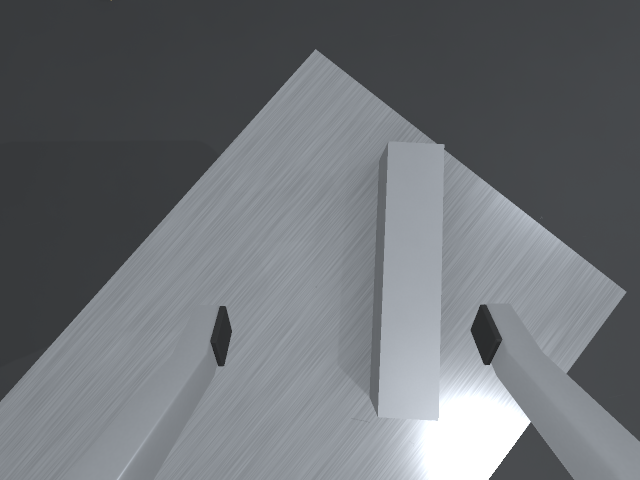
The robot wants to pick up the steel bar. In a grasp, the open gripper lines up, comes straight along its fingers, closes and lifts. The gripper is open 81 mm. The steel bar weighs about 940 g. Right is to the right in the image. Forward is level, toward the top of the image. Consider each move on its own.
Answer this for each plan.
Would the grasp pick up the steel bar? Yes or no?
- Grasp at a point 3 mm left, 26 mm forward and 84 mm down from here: No
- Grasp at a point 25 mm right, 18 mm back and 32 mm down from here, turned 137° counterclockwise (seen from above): No
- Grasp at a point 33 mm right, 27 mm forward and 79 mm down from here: Yes
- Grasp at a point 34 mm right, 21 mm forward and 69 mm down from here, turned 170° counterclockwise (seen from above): Yes
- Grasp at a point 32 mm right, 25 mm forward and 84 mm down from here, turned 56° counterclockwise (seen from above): No
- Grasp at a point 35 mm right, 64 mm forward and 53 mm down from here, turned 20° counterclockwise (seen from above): No
